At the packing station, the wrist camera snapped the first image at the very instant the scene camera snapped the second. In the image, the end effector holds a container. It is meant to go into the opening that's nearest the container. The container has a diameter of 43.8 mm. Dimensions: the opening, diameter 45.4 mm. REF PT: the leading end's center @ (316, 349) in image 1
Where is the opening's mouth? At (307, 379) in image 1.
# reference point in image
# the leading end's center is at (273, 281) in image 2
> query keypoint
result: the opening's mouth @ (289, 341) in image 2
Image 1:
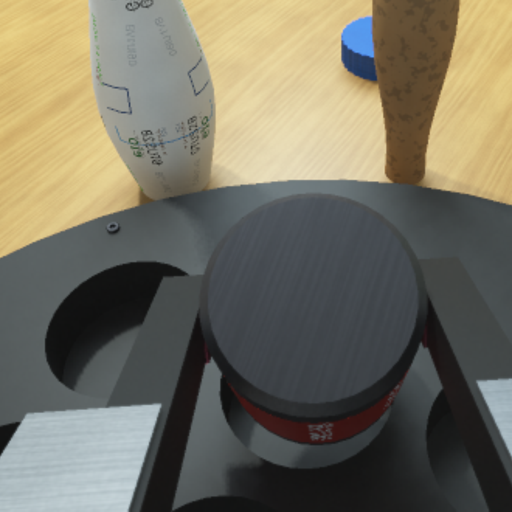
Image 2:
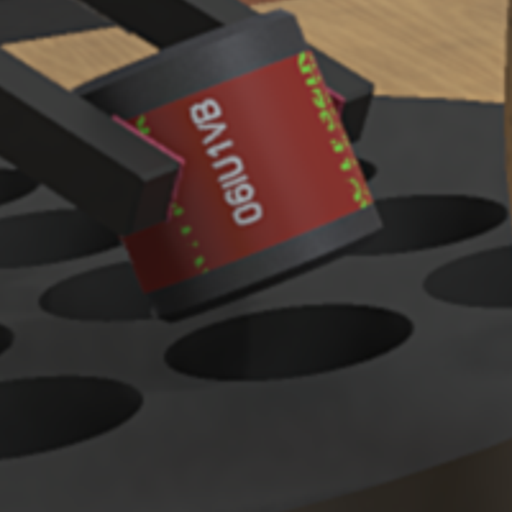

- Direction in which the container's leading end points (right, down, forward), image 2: [0.36, 0.92, 0.11]

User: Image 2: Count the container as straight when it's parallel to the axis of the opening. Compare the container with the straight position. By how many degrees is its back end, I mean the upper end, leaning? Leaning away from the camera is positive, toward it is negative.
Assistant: +13.1°
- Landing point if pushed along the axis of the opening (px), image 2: (281, 346)

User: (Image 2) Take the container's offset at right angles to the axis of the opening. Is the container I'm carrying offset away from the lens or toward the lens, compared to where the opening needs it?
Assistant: It's offset toward the lens.

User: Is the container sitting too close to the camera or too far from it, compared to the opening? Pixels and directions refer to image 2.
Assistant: Too close
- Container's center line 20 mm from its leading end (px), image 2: (230, 178)
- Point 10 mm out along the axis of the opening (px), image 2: (282, 289)
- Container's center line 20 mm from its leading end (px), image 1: (314, 327)
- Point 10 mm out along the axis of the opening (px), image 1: (305, 357)
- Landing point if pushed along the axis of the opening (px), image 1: (318, 377)

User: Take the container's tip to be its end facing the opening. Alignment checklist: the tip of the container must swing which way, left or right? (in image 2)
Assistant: left
